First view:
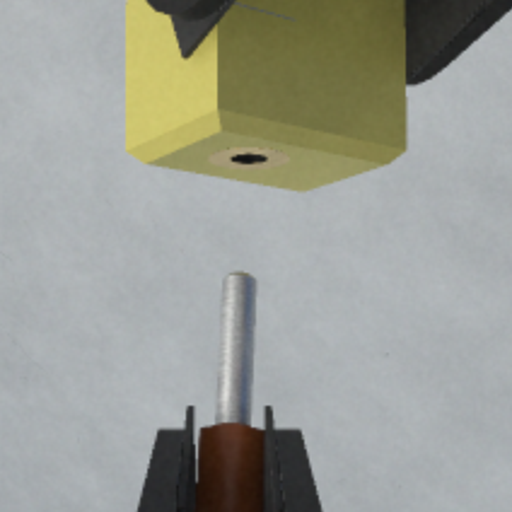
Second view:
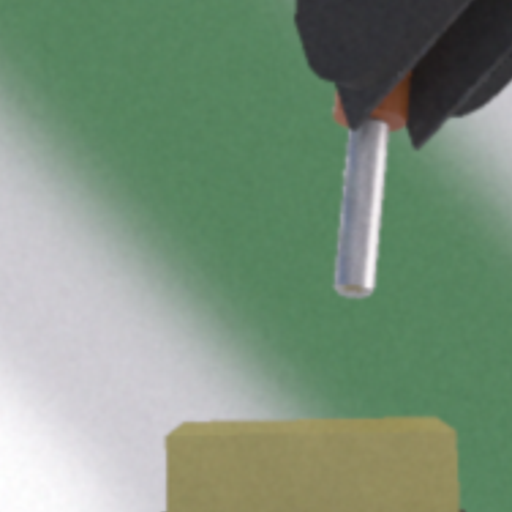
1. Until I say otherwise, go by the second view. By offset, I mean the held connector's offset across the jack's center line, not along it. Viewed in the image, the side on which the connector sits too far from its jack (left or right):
Right
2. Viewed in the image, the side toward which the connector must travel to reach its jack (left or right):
Left
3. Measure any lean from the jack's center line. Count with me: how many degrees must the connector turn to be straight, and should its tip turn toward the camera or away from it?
5 degrees, toward the camera.
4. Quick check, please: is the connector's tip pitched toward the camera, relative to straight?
No
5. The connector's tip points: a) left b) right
a
